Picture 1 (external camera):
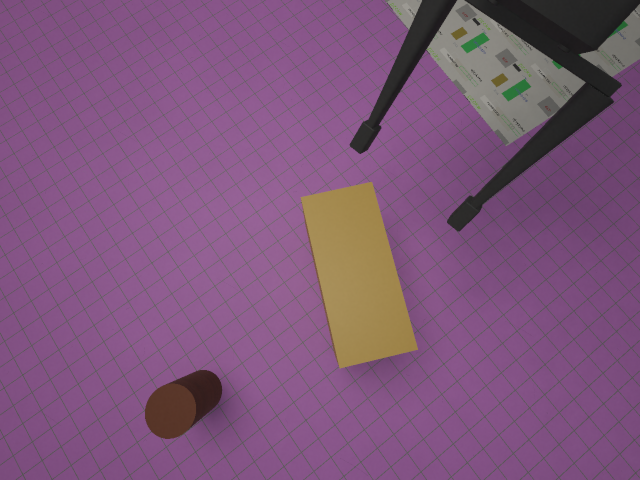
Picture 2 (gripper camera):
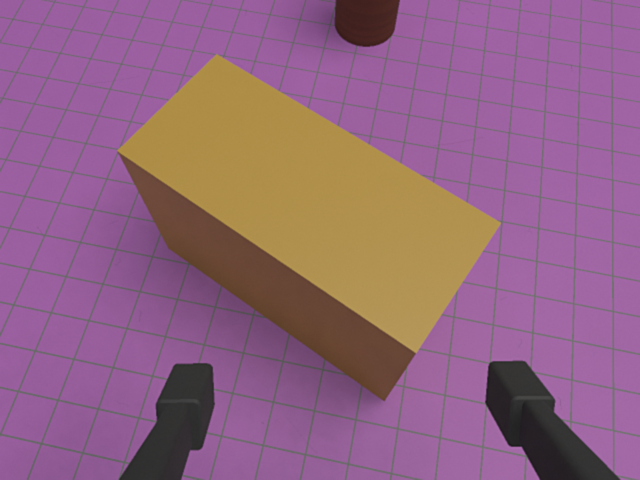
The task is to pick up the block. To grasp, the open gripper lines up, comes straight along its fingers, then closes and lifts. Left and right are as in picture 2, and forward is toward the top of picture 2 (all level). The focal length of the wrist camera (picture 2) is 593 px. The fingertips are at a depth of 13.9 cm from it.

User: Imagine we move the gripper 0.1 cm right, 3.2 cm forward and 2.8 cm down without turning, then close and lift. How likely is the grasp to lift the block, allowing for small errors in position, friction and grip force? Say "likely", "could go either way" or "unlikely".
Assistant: unlikely
